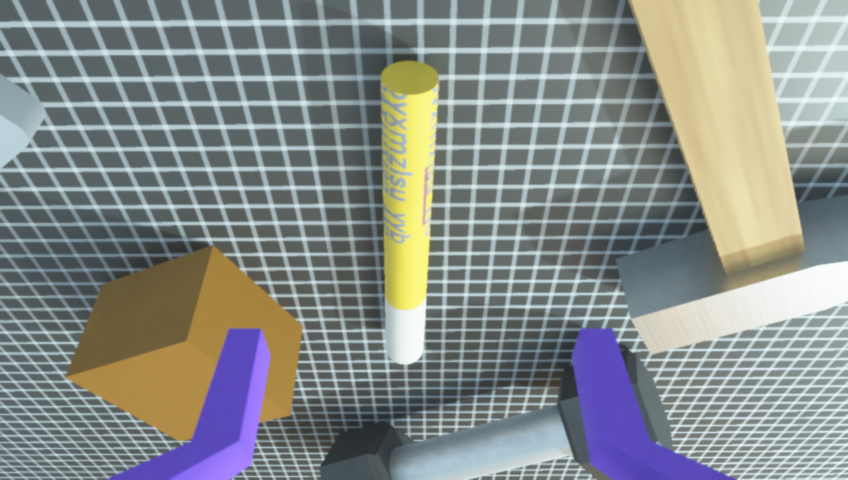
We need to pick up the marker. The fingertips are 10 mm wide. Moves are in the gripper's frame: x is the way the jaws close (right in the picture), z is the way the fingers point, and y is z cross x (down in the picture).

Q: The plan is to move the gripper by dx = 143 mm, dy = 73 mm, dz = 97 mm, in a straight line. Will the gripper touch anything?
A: Yes.
